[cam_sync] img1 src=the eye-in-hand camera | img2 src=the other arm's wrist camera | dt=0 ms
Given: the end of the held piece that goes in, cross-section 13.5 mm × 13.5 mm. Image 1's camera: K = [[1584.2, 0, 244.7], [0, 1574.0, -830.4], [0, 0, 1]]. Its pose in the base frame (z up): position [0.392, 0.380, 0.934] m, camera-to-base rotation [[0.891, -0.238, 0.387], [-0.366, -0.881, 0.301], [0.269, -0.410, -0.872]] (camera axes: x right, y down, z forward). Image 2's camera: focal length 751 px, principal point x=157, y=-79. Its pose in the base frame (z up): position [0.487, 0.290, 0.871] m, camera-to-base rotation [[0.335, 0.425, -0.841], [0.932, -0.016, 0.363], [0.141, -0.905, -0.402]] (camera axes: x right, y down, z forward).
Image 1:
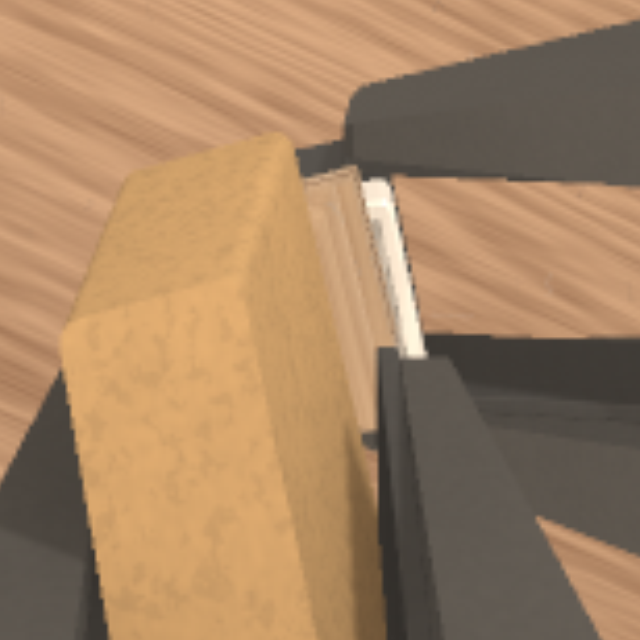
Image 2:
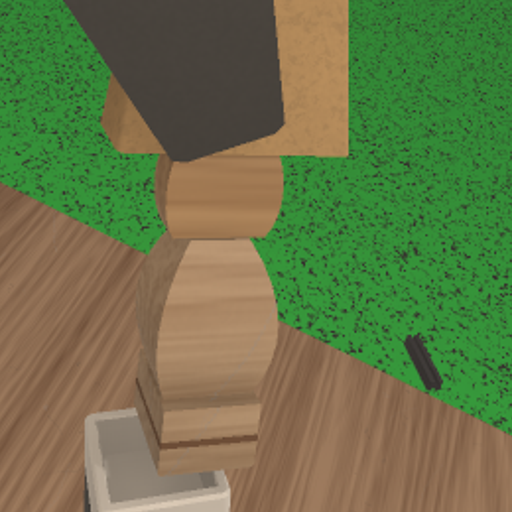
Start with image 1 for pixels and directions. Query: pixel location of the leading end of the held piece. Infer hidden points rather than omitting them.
x=307, y=263

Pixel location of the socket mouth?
x=322, y=323

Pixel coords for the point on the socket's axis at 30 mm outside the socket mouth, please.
x=322, y=477

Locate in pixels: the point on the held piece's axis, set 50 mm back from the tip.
x=246, y=456

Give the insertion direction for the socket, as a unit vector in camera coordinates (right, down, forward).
[0.05, 0.31, 0.95]

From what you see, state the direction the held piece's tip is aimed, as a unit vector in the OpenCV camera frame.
[0.12, 0.38, 0.92]

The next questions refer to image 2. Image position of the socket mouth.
x=153, y=450

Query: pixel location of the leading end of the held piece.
x=191, y=437

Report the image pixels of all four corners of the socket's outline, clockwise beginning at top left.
x=96, y=419, x=190, y=406, x=217, y=485, x=110, y=502

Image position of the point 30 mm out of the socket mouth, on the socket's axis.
x=158, y=244

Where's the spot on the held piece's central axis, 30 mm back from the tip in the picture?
x=213, y=226

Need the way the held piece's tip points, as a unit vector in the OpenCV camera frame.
[-0.10, 0.99, 0.03]

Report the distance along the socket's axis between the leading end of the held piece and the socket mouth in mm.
1.1 mm

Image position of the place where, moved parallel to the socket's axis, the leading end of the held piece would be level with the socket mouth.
x=190, y=444

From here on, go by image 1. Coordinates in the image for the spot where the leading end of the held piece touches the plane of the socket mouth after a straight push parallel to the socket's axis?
x=307, y=259

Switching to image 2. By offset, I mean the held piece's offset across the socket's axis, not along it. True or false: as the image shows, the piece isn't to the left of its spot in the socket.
True

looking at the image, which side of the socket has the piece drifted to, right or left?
right

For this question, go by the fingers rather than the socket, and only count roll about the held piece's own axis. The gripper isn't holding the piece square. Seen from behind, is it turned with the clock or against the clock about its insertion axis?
It's turned against the clock.

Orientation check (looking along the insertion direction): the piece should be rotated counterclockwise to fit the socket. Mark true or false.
False

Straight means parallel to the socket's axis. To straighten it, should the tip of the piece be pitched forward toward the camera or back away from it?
The tip should be pitched back away from the camera.

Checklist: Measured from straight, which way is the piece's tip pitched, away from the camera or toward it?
The tip is pitched 4° toward the camera.

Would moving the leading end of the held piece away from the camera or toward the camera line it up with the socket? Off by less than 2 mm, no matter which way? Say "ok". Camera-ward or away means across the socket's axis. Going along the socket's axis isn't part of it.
ok

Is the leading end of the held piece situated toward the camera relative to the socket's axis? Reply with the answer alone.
no

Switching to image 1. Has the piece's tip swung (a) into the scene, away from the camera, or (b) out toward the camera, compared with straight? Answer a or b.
a

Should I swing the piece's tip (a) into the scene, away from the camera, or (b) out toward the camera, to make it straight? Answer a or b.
b
